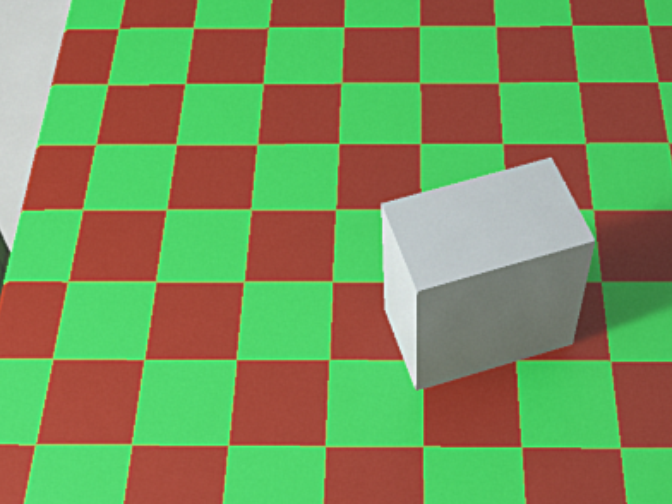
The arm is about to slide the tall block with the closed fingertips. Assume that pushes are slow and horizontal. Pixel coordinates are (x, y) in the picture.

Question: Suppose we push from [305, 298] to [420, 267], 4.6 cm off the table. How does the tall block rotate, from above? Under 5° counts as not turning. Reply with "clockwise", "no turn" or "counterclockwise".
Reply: no turn

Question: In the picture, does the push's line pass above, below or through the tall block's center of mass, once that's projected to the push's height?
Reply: Through it

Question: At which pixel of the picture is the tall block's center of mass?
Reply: [481, 277]
